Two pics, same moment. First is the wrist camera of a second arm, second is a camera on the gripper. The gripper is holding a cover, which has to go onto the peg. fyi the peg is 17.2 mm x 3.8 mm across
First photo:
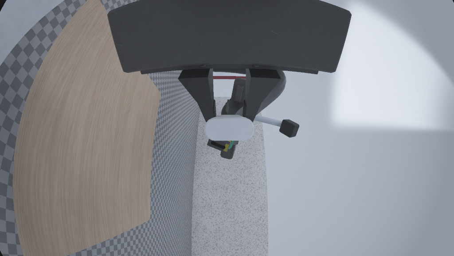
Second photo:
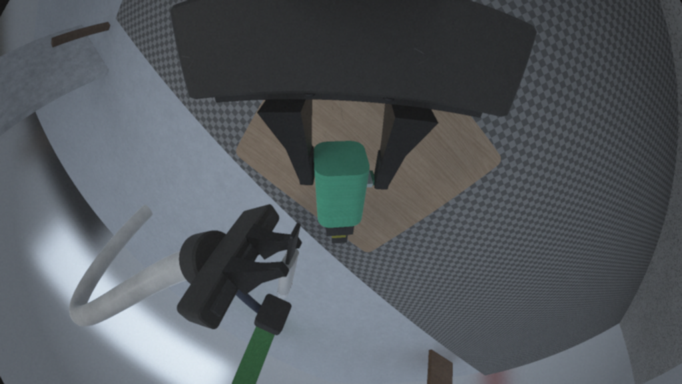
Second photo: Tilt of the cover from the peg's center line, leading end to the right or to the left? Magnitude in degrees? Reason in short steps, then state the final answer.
Leading end at [337, 229]
50 mm back along its center line: [339, 184]
If it were straight, that would be at [357, 179]
The difference has a component of 16.3 px to the left
At about 1.57 px/mm, that's 16.3 / 1.57 = 10.4 mm
Its back end leans asin(10.4 / 50) = 12° that way, so its leading end points to the right
Final answer: 12° right
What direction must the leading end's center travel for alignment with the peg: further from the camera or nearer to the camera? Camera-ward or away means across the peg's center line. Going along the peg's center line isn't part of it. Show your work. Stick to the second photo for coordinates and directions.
Leading end at [337, 229], peg at [295, 229]
Gap along the axis ≈ 2.7 mm
Pushed straight on, it lands at [337, 231]
Its miss has a component of 10.2 px further from the camera
Scale that way ≈ 0.96 px/mm
Offset = 10.2 / 0.96 = 10.6 mm
Final answer: nearer
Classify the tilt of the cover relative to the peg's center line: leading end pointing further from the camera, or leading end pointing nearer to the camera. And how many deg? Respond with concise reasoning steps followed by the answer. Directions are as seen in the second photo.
If it were straight, the cover would be seen about 44° from end-on
It's seen about 35° from end-on
Its back end leans 44 - 35 = 9° nearer to the camera, so its leading end points further from the camera
Final answer: 9° further
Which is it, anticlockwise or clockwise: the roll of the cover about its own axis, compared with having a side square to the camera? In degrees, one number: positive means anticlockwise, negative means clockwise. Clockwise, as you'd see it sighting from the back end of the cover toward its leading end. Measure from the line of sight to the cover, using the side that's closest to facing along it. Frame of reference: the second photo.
+7
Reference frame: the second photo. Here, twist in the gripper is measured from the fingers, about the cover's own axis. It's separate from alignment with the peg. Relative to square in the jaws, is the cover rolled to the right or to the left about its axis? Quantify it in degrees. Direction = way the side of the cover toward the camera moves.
8° right
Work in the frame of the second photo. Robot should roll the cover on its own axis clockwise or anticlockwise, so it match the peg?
clockwise
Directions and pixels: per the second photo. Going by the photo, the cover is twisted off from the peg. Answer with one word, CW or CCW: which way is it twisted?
CCW
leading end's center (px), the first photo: [218, 145]
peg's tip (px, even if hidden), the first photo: [229, 119]
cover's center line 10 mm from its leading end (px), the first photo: [220, 141]
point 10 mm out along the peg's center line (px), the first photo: [229, 118]
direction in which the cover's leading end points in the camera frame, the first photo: [-0.18, 0.31, -0.93]
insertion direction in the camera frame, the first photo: [0.00, 0.13, -0.99]
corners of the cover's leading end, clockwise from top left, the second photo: [329, 217], [343, 216], [347, 242], [331, 243]
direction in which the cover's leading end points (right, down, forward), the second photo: [-0.04, 0.67, 0.74]
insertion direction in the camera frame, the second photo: [-0.27, 0.74, 0.62]
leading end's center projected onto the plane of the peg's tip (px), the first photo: [217, 145]
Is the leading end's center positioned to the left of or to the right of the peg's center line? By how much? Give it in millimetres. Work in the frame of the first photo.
13.3 mm left
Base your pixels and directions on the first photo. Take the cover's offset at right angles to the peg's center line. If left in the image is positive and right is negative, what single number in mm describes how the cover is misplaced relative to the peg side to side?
+13.3 mm
